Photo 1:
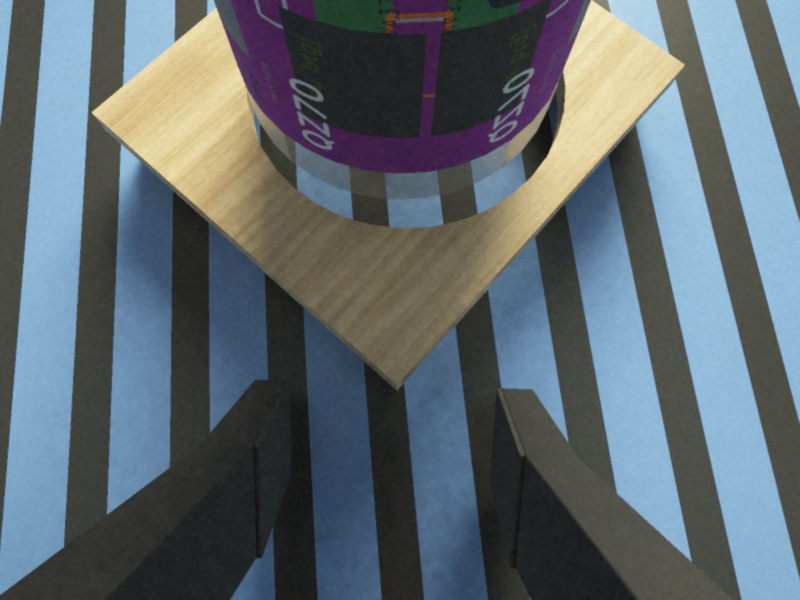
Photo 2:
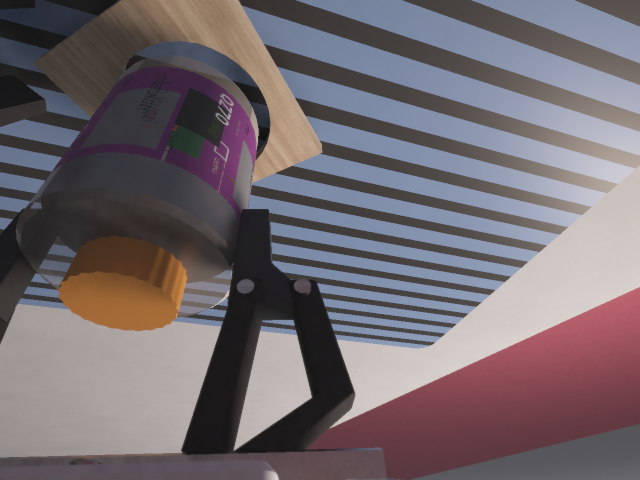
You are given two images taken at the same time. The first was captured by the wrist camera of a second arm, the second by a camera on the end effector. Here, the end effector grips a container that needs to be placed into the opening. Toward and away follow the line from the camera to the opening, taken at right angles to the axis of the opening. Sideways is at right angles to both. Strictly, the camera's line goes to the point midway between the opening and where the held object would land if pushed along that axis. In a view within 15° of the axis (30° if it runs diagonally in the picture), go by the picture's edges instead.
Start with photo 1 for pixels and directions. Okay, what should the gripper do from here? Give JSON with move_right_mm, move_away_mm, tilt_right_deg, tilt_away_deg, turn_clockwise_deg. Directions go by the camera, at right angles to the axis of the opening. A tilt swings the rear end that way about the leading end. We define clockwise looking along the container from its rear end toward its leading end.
{"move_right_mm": 1.3, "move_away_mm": 1.9, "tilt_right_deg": 0, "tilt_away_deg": 0, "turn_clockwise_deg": 0}
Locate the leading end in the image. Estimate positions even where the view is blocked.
(400, 64)
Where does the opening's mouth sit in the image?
(406, 81)
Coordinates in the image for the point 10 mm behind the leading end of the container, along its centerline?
(400, 30)
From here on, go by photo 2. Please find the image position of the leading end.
(189, 124)
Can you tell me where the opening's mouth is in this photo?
(196, 119)
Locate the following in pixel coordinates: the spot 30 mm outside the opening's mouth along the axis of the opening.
(182, 157)
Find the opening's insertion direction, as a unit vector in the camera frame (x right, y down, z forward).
[-0.03, -0.75, 0.66]
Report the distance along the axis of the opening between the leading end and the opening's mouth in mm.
8 mm
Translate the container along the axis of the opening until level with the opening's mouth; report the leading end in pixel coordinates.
(192, 115)
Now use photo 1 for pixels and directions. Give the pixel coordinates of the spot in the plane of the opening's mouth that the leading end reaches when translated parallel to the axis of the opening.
(400, 88)
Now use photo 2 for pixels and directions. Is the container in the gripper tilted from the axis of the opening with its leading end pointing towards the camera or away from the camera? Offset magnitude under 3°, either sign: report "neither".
neither
